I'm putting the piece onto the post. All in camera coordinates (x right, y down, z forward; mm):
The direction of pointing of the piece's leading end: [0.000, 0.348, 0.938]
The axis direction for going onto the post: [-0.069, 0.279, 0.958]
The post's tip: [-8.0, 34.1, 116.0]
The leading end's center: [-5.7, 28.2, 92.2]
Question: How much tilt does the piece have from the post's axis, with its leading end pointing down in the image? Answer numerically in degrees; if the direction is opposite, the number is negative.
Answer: +4
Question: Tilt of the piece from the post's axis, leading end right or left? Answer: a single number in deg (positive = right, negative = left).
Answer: +4
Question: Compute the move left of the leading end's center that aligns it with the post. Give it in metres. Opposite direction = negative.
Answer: +0.0006
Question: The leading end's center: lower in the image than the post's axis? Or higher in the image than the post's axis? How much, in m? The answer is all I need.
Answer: lower, 0.0010 m
